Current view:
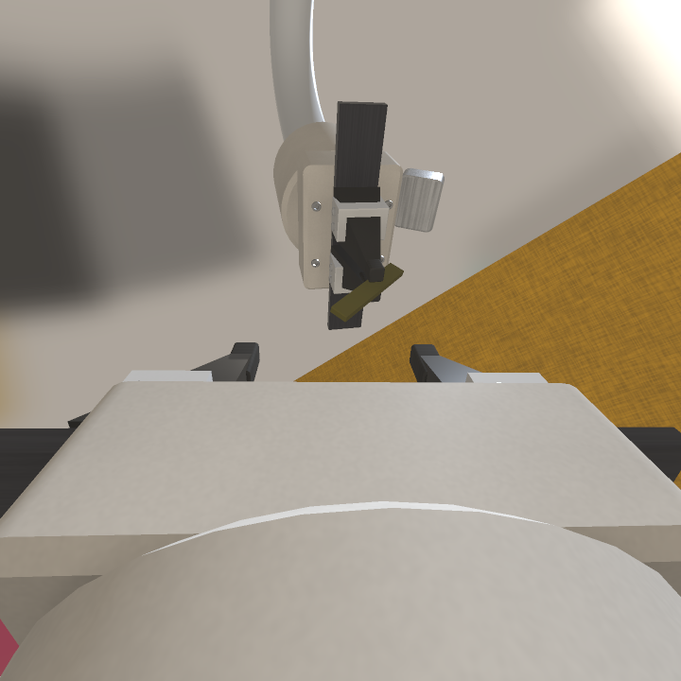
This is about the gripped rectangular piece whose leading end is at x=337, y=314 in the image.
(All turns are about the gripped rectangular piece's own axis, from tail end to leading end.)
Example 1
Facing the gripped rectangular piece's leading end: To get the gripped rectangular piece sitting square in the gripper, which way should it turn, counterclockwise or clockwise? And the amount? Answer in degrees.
Counterclockwise, 11°
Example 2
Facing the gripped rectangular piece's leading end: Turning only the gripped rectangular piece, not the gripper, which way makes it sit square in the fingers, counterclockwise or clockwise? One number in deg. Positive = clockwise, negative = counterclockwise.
-11
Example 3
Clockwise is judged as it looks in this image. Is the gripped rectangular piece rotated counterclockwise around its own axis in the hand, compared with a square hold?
No
